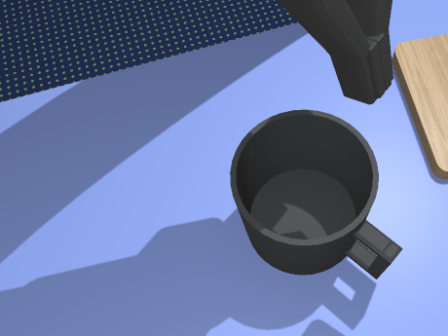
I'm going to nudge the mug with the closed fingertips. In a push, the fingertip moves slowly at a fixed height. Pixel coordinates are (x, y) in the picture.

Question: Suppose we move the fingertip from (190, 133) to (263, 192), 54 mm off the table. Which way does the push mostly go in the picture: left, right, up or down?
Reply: right

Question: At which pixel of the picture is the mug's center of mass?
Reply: (309, 207)

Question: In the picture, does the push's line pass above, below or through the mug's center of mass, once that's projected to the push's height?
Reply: Below it

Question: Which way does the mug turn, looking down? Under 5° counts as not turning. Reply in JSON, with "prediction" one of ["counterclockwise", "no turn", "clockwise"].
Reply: {"prediction": "counterclockwise"}
